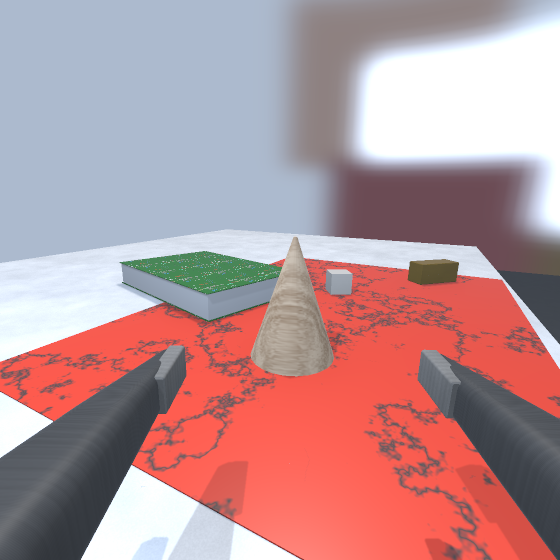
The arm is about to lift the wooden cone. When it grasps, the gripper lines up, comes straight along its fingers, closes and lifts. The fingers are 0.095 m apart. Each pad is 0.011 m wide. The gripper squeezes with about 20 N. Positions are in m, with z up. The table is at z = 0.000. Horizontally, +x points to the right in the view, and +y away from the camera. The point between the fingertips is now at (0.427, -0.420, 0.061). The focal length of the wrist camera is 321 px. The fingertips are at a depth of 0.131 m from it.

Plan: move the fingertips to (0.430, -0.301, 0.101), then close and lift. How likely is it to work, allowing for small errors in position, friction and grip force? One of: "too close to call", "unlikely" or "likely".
unlikely

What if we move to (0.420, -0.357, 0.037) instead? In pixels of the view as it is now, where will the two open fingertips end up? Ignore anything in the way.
(206, 345) and (359, 347)

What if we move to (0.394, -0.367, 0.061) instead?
(153, 314) and (321, 316)
